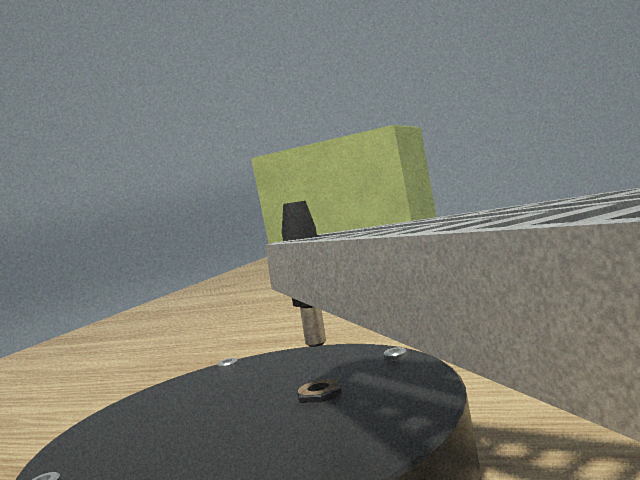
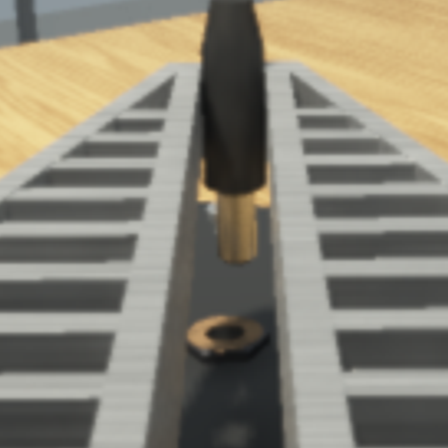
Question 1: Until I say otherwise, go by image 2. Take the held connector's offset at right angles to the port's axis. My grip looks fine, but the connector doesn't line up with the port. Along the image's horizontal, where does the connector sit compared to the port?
To the right of it.
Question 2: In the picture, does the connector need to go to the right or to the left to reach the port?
It needs to go to the left.
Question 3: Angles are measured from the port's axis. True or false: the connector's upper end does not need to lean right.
true
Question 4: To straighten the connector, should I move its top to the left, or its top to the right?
Top to the left
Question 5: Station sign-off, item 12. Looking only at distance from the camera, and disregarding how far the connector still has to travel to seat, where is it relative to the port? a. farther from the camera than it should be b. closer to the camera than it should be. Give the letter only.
a
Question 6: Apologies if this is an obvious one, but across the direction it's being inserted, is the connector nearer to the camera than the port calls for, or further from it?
further
